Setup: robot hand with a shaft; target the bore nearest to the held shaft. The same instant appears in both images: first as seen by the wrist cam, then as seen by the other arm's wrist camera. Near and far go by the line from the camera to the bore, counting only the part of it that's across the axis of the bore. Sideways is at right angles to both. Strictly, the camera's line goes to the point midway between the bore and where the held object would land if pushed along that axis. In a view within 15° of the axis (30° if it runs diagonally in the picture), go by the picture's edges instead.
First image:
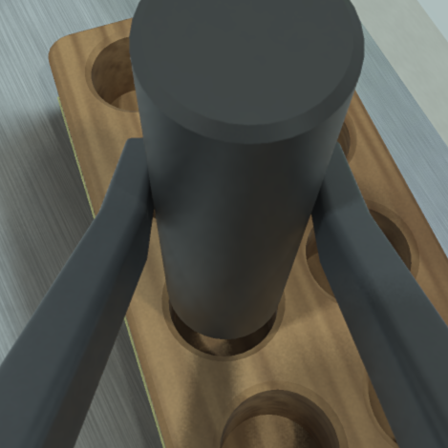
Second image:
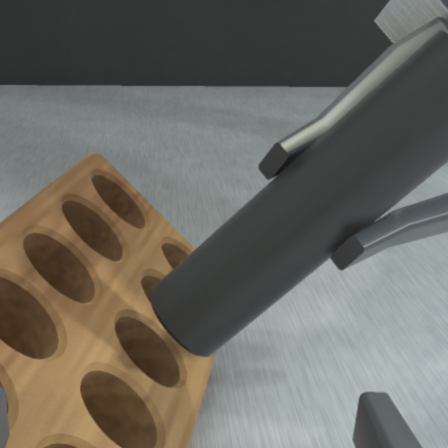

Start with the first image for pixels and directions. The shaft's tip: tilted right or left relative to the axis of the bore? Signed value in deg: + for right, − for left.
0
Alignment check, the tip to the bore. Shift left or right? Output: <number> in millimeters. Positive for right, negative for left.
0
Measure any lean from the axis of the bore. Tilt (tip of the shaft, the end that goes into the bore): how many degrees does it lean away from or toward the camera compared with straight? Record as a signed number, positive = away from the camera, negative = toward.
4°
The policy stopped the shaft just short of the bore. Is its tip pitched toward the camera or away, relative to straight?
Its tip is pitched away from the camera.
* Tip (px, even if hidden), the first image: (224, 282)
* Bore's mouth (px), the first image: (223, 298)
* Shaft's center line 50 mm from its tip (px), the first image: (231, 209)
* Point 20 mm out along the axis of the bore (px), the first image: (225, 271)
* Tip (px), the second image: (178, 324)
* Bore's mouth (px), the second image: (151, 348)
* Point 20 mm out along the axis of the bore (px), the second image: (194, 310)
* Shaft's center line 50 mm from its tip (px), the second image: (301, 219)
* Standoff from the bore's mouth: 13 mm
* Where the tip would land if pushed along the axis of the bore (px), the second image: (151, 348)
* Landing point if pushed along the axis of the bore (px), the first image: (223, 299)
